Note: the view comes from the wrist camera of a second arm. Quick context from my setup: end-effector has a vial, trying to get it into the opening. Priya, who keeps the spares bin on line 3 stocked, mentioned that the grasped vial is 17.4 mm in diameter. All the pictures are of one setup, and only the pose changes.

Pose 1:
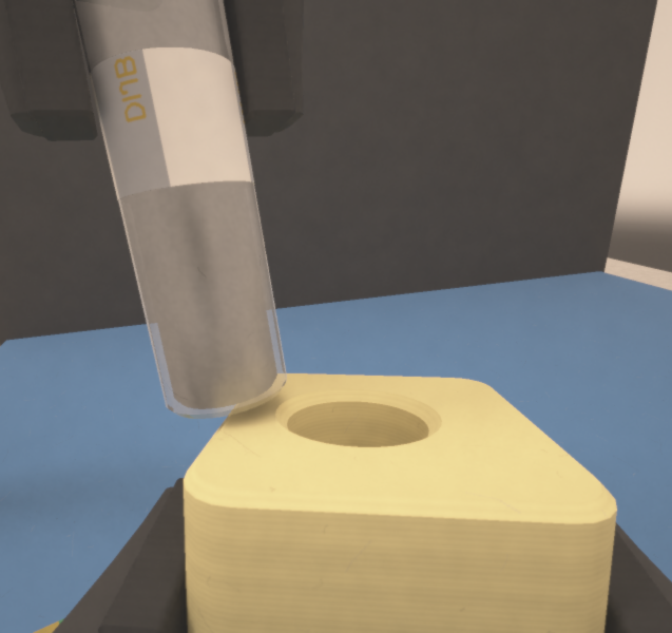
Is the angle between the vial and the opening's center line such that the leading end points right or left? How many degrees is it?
9° right
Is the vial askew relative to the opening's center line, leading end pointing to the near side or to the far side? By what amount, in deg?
3° to the far side
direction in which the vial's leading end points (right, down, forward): [0.15, 0.97, 0.19]

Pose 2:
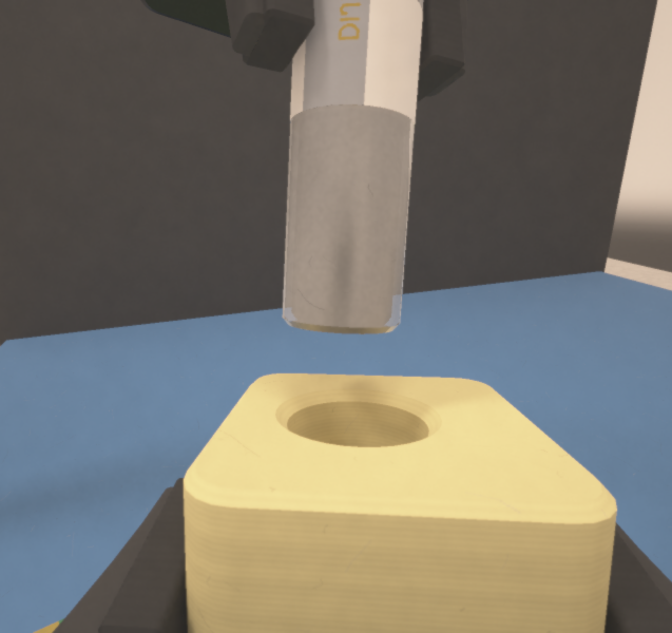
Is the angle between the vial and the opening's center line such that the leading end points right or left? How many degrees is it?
2° left
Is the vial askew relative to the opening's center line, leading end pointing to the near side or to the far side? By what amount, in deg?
1° to the near side
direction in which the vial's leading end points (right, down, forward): [-0.05, 0.99, 0.11]

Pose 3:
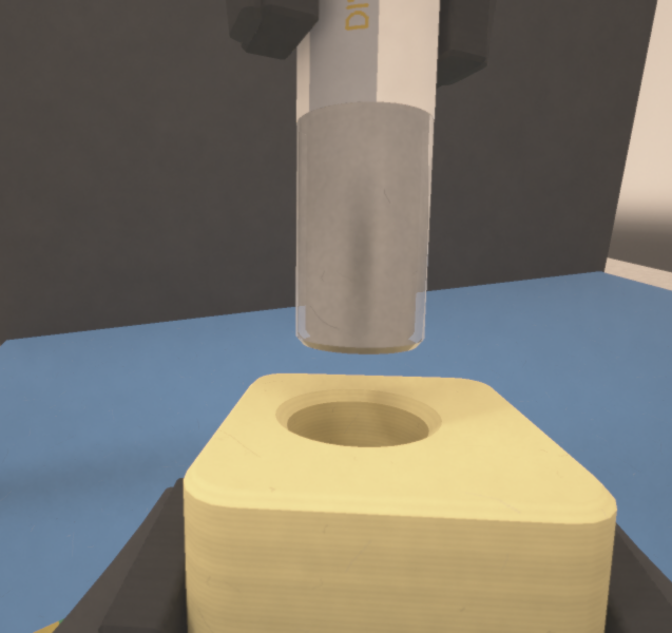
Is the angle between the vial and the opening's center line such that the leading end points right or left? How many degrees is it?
0°
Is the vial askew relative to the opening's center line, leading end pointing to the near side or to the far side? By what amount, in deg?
0°
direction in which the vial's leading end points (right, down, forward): [-0.01, 0.99, 0.13]

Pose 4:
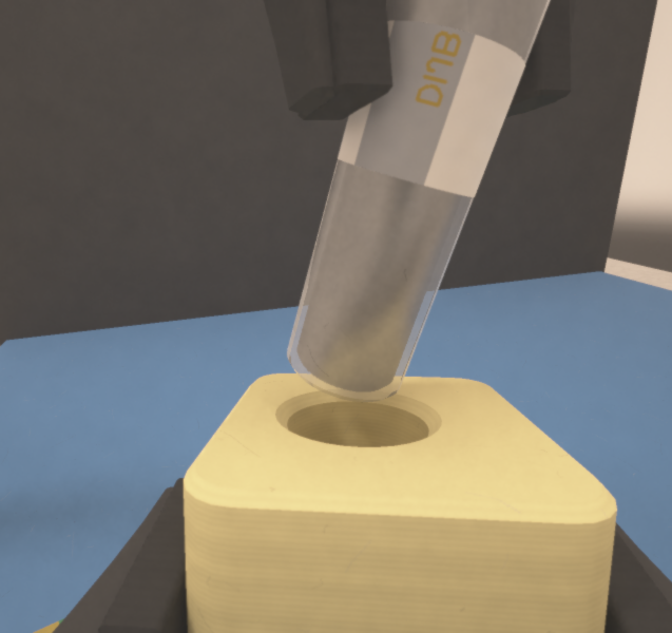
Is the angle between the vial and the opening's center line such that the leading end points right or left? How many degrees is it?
15° left
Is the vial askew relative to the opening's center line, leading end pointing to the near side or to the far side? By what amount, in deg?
14° to the far side
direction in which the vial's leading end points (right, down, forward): [-0.25, 0.90, 0.37]

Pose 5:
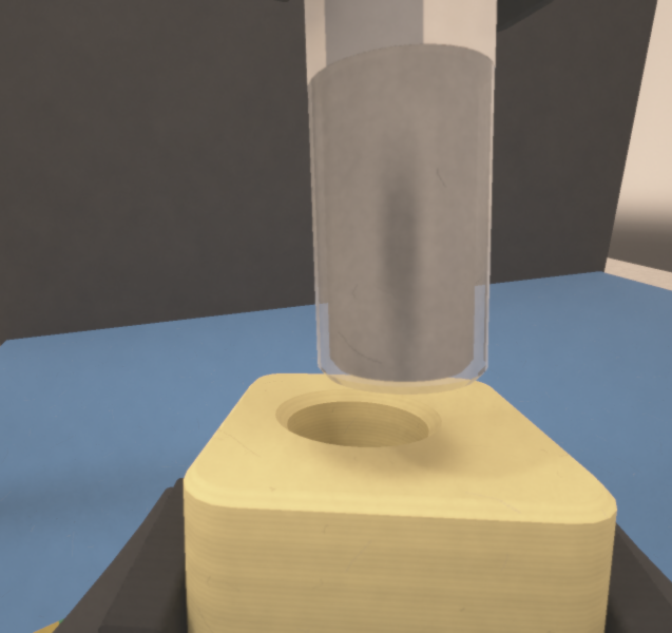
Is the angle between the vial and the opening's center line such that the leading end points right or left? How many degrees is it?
2° right
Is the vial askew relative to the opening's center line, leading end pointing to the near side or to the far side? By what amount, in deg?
1° to the far side
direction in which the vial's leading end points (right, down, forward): [0.04, 0.99, 0.15]

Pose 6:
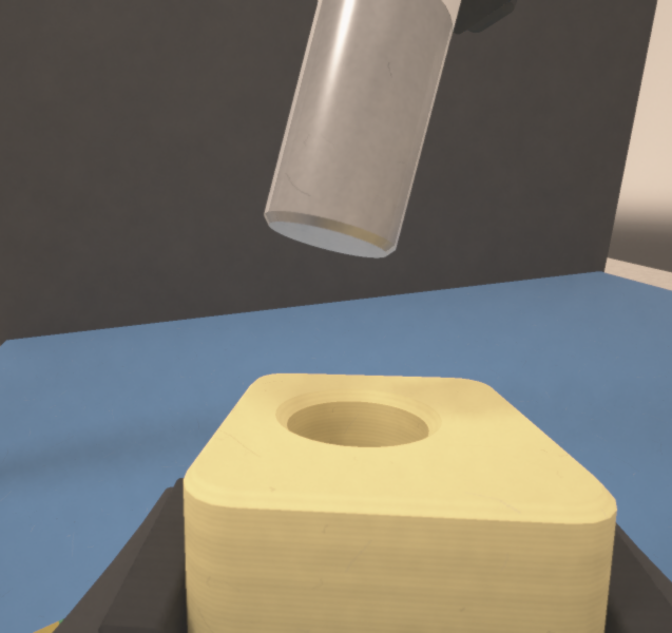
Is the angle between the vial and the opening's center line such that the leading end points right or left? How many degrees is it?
13° left
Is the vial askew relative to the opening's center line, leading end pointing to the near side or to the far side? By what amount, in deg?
7° to the near side
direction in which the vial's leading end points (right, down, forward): [-0.25, 0.97, 0.02]

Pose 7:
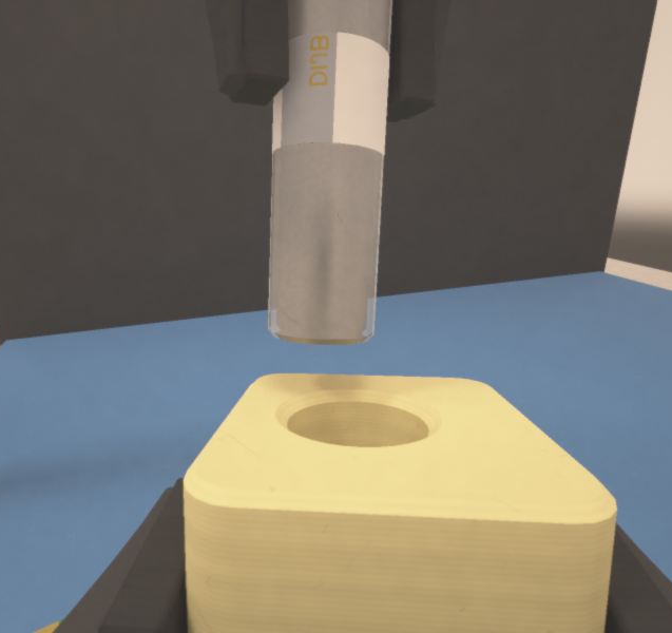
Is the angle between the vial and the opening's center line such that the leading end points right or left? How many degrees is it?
2° left
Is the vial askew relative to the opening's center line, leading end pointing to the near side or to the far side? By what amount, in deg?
1° to the near side
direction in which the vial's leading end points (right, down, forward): [-0.04, 0.99, 0.12]

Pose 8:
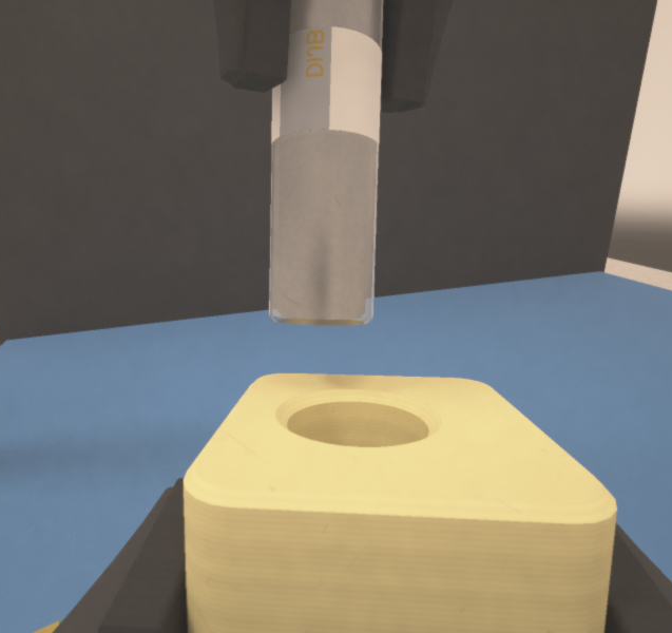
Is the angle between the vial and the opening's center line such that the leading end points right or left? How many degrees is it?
1° left
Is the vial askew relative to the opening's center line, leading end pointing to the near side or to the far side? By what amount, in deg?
4° to the near side
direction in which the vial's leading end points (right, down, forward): [-0.02, 1.00, 0.07]
